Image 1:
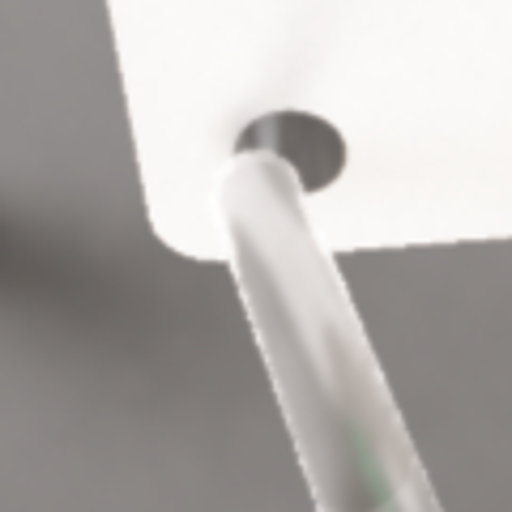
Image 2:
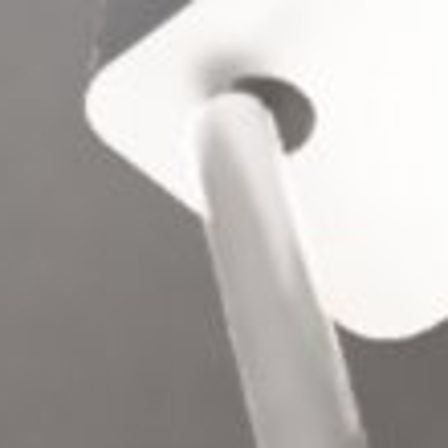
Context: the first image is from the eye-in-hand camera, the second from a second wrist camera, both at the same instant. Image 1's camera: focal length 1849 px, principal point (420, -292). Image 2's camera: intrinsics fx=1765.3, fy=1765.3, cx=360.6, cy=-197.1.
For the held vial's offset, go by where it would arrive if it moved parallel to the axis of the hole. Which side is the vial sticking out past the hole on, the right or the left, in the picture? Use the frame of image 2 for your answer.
left
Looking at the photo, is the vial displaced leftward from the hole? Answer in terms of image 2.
Yes
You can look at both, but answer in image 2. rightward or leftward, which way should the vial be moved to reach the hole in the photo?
rightward
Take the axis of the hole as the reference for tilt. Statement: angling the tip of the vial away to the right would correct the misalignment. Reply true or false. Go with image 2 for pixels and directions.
true
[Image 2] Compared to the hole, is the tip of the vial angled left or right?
Left.
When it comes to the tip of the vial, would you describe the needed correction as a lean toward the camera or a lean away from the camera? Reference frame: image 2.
Away
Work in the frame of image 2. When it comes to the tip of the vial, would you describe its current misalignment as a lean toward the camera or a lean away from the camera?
Toward
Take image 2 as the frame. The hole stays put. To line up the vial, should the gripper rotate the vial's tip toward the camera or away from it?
Rotate the tip 9.6° away from the camera.
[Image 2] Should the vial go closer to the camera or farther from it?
Farther
